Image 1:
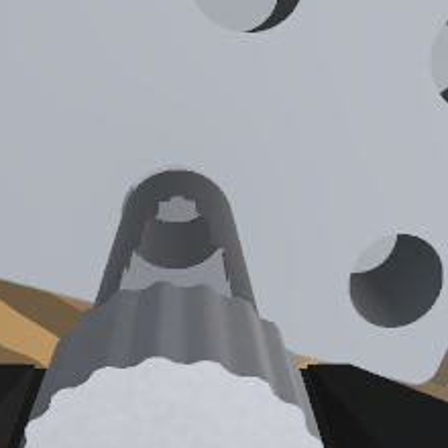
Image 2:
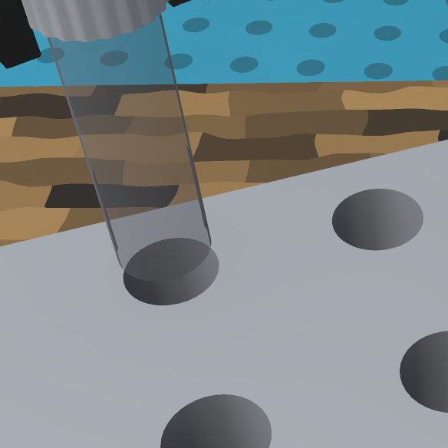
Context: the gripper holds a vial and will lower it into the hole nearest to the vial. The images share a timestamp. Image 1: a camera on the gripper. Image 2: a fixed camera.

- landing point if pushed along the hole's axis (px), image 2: [171, 275]
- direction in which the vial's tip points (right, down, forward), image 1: [0.02, -0.41, 0.91]
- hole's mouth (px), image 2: [171, 270]
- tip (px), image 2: [165, 251]
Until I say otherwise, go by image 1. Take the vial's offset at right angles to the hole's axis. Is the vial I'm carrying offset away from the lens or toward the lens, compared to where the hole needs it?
It's offset toward the lens.
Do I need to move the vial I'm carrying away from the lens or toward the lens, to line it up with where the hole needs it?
I need to move it away from the lens.
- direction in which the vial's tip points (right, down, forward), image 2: [0.03, 0.69, 0.72]
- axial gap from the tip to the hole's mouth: 7.2 mm
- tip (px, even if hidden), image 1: [177, 222]
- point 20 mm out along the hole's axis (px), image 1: [173, 254]
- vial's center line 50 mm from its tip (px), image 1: [174, 362]
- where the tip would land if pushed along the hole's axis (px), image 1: [178, 210]
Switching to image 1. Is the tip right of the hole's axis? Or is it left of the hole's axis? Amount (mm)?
right, 0.5 mm
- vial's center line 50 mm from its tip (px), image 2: [108, 40]
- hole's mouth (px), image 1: [174, 218]
